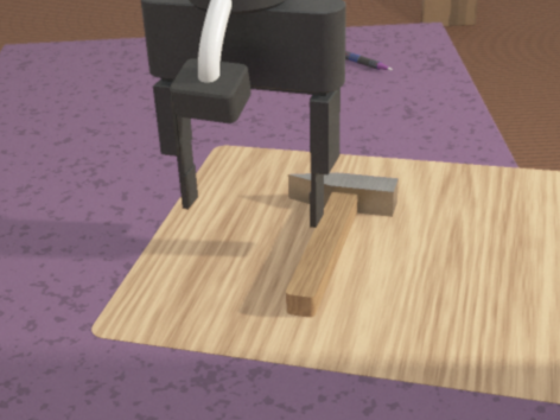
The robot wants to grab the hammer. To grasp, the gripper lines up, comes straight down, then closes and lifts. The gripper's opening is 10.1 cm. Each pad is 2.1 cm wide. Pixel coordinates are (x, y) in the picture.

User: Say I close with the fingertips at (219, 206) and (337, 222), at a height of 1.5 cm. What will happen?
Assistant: A finger hits the hammer on the way in.
